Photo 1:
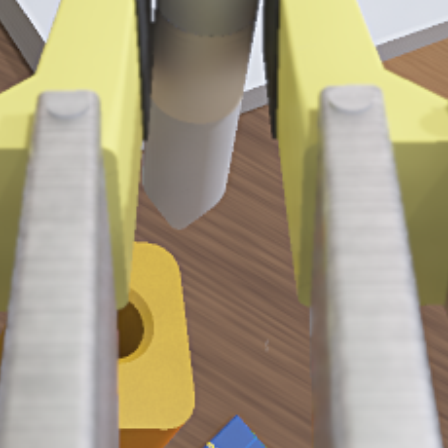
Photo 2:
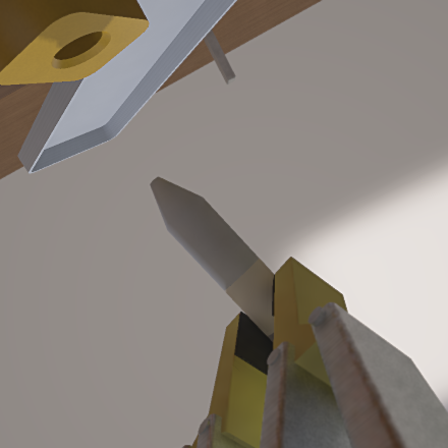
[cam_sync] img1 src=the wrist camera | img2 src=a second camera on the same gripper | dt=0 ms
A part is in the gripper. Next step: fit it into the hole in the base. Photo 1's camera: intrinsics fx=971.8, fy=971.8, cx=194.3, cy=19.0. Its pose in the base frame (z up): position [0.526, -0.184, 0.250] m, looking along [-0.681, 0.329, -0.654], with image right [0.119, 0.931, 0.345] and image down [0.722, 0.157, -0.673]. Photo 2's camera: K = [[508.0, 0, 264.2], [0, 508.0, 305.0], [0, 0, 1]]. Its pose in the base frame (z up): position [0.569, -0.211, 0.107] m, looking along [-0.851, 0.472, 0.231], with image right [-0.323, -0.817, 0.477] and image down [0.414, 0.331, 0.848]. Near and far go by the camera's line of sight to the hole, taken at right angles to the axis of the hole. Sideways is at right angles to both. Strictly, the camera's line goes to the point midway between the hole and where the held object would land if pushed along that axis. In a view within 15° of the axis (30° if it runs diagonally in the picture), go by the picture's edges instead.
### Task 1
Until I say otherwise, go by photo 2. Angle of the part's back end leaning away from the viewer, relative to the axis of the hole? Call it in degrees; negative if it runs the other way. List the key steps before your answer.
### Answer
If it were straight, the part would be seen about 86° from end-on
It's seen about 78° from end-on
Its back end leans 86 - 78 = 8° toward the viewer, so its tip points away from the viewer
Final answer: -8
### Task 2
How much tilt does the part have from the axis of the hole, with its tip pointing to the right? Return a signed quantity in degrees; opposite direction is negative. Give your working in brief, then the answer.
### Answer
Tip at [154, 180]
50 mm back along its center line: [258, 291]
If it were straight, that would be at [229, 309]
The difference has a component of 33.2 px to the right
At about 2.9 px/mm, that's 33.2 / 2.9 = 11.4 mm
Its back end leans asin(11.4 / 50) = 13° that way, so its tip points to the left
Final answer: -13
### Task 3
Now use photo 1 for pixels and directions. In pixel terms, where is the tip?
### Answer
[178, 220]
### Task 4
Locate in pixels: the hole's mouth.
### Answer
[112, 321]
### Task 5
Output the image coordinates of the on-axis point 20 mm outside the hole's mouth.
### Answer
[138, 278]
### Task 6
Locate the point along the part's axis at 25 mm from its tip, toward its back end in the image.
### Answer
[188, 145]
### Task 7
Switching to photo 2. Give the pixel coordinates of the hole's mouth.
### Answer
[81, 50]
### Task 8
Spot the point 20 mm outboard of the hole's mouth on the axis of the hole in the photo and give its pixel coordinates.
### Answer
[116, 111]
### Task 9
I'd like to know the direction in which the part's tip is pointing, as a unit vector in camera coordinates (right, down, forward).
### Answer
[-0.68, -0.73, -0.10]
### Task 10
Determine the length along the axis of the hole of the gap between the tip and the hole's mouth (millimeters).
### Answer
43.9
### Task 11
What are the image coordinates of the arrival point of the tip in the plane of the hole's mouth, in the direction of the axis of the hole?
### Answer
[79, 51]
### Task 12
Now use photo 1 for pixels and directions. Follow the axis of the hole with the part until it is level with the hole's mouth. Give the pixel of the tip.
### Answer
[115, 323]
